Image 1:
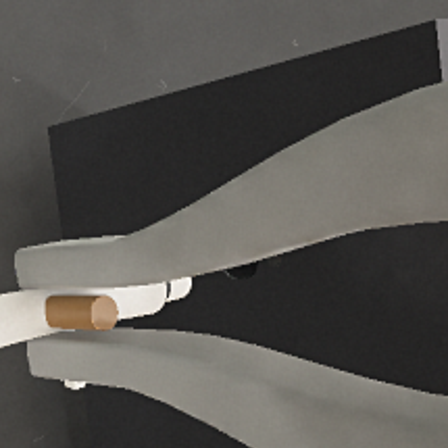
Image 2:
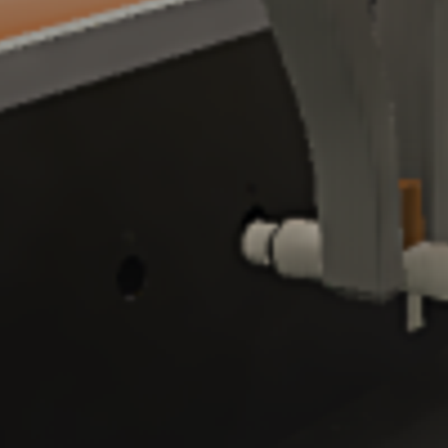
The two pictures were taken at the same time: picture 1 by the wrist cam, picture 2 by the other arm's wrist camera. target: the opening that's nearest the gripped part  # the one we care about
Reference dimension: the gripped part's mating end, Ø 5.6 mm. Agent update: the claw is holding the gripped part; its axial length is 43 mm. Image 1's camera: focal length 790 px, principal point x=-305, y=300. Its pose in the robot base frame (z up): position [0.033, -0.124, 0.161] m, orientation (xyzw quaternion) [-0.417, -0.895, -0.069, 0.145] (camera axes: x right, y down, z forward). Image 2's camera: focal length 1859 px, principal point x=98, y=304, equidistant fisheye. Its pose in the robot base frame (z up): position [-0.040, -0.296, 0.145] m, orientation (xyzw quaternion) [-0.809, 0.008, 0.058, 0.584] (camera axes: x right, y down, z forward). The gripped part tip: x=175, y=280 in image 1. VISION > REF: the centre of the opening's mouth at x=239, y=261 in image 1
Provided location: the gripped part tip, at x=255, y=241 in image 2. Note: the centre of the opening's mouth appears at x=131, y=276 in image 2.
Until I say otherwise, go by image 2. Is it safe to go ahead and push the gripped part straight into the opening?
No. Move the gripped part 8.0 mm down in the image and 4.0 mm farther from the camera. Then guide it straight in.

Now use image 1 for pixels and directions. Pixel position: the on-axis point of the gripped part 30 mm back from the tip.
x=17, y=316

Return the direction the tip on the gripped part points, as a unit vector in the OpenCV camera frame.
[0.93, -0.18, 0.31]

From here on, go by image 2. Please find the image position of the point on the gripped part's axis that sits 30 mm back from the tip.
x=432, y=270

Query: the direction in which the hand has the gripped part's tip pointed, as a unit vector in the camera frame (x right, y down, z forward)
[-0.73, -0.14, 0.67]

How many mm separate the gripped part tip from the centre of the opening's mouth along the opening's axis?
25.5 mm

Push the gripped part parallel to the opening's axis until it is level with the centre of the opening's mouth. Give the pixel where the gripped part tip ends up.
x=123, y=221

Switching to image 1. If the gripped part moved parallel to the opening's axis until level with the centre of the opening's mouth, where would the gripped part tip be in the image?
x=291, y=254
